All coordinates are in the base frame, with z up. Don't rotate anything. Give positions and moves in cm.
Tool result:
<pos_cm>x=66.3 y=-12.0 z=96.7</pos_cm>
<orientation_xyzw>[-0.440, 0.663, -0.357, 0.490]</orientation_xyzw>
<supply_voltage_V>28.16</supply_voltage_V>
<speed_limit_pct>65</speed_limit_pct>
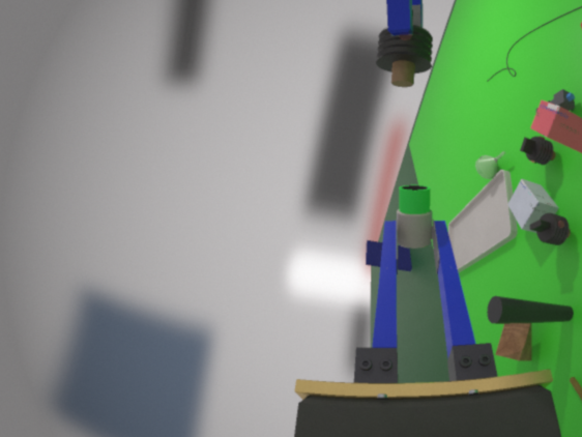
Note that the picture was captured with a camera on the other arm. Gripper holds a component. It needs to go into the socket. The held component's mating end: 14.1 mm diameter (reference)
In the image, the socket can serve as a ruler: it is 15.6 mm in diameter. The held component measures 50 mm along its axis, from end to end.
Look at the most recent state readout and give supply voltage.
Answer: 28.16 V
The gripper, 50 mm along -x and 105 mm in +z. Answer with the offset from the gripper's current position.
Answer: x=-5.0 y=0.0 z=10.5
